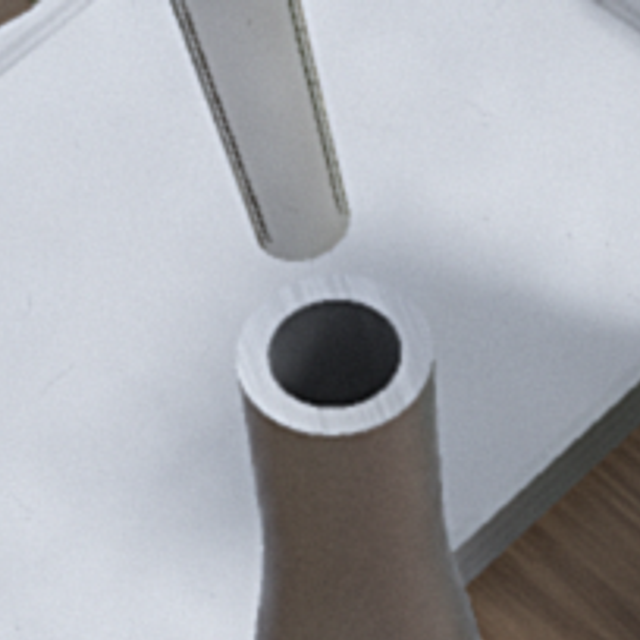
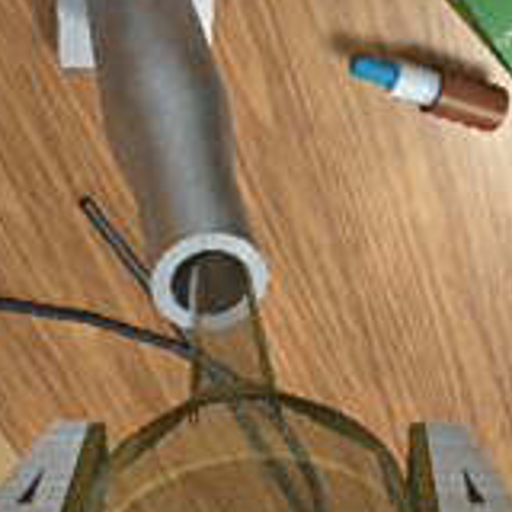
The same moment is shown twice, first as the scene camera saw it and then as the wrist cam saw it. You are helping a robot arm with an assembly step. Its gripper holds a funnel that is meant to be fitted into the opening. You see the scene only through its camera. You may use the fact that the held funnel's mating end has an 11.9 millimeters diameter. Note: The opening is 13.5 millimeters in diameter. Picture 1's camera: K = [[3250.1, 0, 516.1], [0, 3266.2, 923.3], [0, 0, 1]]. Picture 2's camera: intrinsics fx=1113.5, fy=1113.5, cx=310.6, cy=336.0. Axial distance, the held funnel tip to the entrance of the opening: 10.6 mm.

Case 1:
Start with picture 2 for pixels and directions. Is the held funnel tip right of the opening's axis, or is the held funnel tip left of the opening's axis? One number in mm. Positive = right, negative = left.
2
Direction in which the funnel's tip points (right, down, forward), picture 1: [0.15, 0.50, 0.85]
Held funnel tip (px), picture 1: [302, 224]
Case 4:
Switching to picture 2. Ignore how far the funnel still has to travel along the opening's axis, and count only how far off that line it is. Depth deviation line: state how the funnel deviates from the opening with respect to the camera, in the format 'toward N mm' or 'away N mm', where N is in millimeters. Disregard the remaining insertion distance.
toward 8 mm
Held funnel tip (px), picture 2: [221, 278]
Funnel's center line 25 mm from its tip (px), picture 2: [230, 363]
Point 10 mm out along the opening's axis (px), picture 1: [327, 289]
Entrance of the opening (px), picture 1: [334, 353]
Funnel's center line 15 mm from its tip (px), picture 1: [270, 113]
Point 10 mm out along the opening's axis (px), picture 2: [218, 317]
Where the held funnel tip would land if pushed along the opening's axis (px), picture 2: [211, 243]
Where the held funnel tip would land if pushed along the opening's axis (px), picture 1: [310, 293]
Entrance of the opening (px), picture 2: [209, 283]
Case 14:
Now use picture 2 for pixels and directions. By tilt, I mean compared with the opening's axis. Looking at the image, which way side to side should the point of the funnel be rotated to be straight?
Left
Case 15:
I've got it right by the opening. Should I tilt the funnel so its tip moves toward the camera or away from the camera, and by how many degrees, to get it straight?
Tip toward the camera, 7°
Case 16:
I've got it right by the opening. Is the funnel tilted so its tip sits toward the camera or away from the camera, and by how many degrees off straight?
Tip away from the camera, 7°
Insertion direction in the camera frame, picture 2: [-0.21, -0.59, 0.78]
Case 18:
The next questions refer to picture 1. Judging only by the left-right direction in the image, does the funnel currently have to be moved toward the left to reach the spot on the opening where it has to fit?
No
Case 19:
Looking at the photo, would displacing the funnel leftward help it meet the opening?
No
